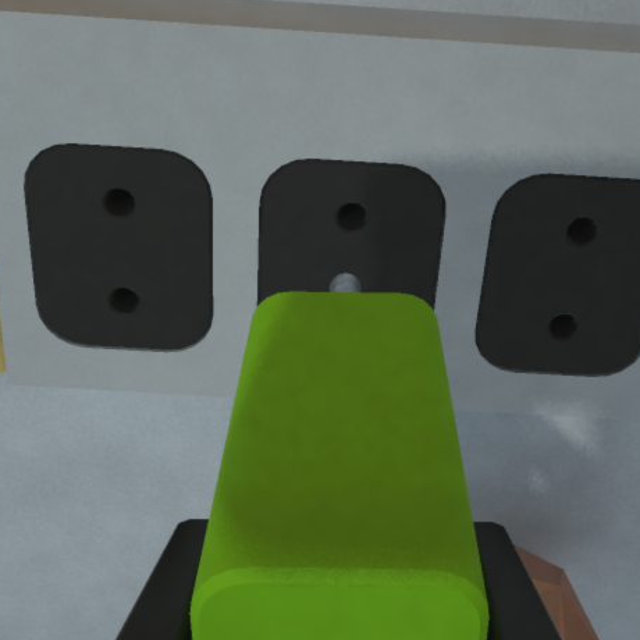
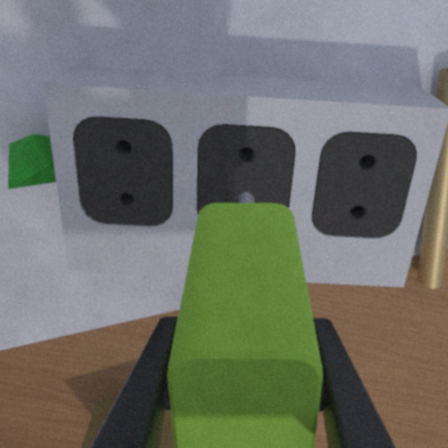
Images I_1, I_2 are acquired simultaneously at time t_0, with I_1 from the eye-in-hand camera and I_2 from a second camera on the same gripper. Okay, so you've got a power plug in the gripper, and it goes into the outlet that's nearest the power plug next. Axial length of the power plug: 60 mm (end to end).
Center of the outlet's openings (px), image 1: (348, 267)
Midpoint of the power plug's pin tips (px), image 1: (344, 342)
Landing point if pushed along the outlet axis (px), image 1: (346, 261)
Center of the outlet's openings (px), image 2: (244, 181)
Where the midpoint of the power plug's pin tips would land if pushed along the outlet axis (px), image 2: (245, 184)
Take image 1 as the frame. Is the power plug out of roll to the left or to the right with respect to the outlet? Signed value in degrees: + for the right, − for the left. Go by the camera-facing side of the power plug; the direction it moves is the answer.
-3
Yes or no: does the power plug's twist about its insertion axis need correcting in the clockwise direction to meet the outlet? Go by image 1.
Yes
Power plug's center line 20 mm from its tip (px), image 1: (343, 429)
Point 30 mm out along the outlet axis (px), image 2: (244, 231)
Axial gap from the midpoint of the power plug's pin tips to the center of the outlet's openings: 26 mm
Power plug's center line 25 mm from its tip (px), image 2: (245, 288)
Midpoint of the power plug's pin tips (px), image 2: (245, 228)
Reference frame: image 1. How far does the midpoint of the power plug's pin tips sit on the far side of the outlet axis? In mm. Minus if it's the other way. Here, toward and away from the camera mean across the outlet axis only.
-1
